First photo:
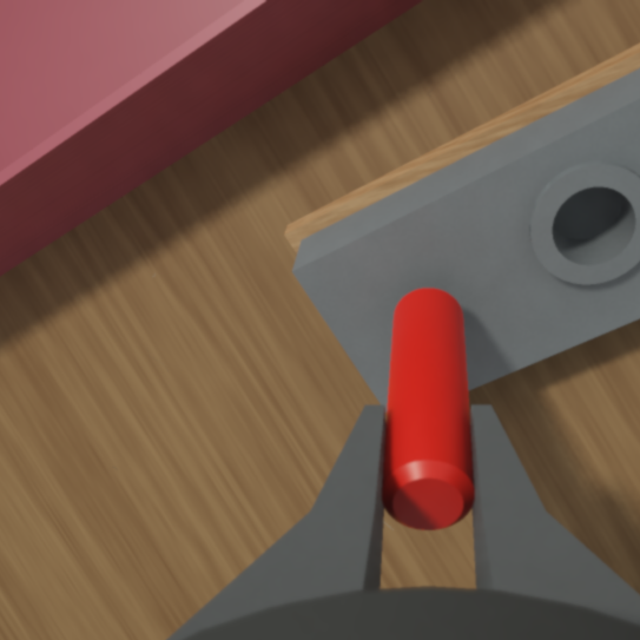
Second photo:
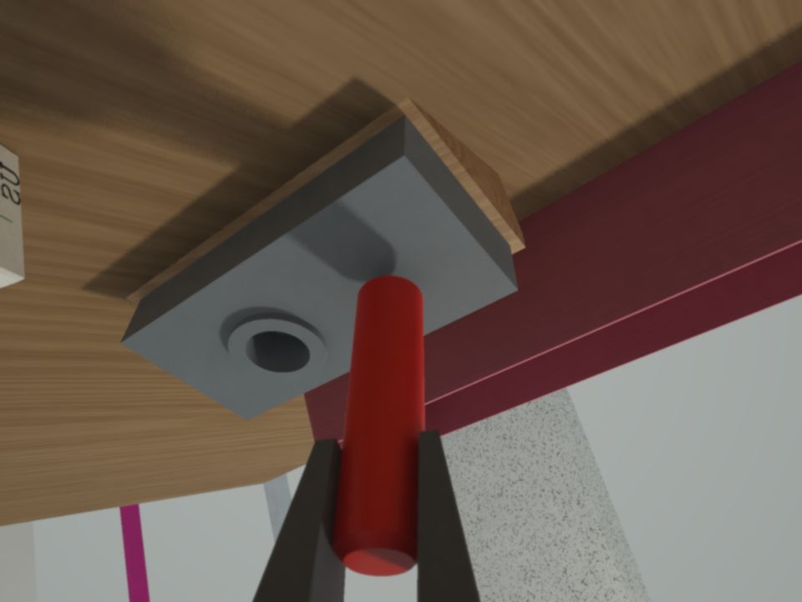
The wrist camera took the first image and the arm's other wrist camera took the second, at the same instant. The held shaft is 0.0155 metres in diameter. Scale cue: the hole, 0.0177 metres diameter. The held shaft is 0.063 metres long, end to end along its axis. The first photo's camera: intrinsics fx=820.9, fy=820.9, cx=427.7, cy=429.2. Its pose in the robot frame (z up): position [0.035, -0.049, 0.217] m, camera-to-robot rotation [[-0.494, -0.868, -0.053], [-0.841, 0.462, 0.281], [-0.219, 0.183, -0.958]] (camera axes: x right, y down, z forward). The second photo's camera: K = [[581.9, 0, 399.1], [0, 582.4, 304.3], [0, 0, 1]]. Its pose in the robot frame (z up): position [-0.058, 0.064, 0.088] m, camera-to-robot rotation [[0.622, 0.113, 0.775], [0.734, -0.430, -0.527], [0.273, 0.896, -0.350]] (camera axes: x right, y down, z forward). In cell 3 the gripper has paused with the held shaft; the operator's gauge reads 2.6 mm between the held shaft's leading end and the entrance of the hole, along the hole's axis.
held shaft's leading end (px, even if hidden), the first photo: [428, 314]
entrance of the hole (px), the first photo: [593, 227]
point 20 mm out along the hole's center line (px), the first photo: [610, 268]
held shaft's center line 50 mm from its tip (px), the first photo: [428, 455]
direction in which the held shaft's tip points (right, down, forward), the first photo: [0.00, -0.60, 0.80]
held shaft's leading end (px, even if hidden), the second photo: [390, 294]
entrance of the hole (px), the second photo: [277, 352]
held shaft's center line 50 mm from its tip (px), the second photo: [382, 488]
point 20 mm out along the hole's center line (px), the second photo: [264, 414]
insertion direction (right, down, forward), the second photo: [0.02, -0.71, 0.70]
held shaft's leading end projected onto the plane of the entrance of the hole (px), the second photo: [390, 286]
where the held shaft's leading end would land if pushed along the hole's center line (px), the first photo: [428, 309]
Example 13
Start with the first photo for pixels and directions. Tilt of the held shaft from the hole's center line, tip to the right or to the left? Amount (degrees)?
0°
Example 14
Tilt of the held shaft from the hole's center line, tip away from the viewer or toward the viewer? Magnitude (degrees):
0°
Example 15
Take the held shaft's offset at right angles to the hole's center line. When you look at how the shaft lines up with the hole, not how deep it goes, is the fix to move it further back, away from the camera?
No
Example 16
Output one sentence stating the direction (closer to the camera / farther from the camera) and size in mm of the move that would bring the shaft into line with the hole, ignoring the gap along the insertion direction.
Move it 11.5 mm closer to the camera.
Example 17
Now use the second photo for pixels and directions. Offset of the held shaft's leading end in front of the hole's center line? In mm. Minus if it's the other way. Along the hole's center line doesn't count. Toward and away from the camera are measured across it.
30.5
